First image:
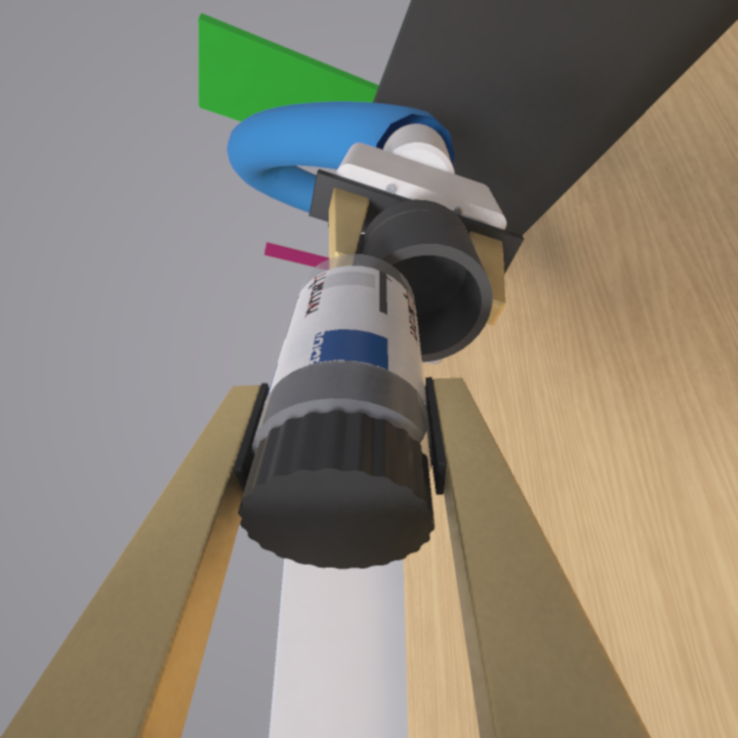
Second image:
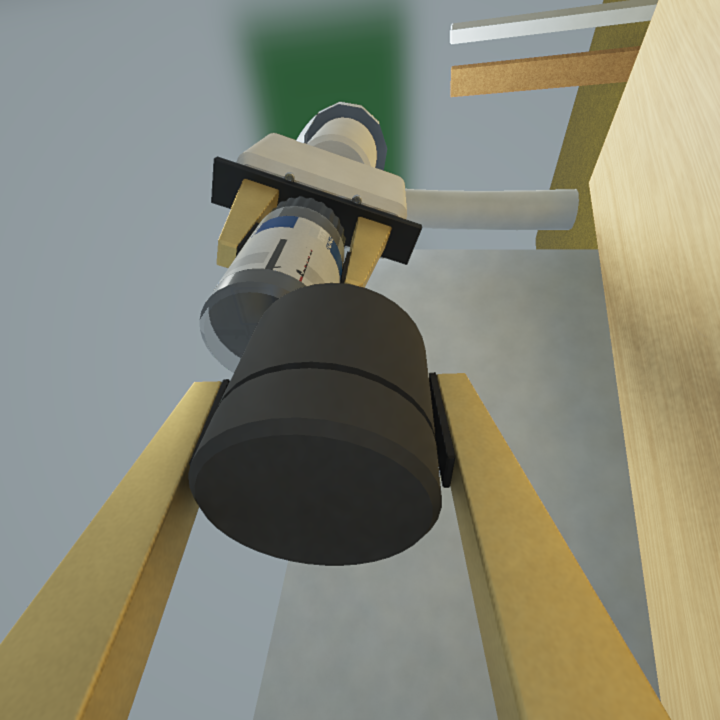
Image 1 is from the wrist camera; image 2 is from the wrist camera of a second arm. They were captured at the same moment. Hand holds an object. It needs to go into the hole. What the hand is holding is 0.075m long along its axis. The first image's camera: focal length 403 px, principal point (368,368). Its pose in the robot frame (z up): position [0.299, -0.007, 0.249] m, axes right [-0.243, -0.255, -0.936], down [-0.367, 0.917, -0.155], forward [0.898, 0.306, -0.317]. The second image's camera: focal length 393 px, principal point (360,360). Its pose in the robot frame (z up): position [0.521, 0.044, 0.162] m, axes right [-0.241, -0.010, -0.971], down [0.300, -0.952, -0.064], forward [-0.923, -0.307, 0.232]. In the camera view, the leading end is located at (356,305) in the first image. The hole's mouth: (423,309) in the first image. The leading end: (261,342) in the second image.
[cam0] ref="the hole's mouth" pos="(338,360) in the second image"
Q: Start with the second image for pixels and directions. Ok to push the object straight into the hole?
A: No. Shift the object 21.6 mm right and 7.4 mm towards the camera. Then guide it straight in.
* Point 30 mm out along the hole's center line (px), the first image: (432,365)
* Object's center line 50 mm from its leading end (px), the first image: (346,423)
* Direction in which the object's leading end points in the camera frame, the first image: [0.02, -0.65, 0.76]
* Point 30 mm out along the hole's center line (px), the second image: (348,303)
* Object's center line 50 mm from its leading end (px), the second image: (294,263)
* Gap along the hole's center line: 6.9 mm
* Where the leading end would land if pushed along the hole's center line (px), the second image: (255,357)
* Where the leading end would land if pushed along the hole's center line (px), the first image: (357,294)
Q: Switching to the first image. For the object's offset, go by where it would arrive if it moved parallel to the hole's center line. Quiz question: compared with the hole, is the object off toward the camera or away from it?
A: Toward it
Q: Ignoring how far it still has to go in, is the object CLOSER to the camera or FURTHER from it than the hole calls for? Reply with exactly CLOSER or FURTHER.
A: CLOSER
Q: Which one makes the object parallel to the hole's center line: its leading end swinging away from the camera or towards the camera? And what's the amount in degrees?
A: Away, 0.6°
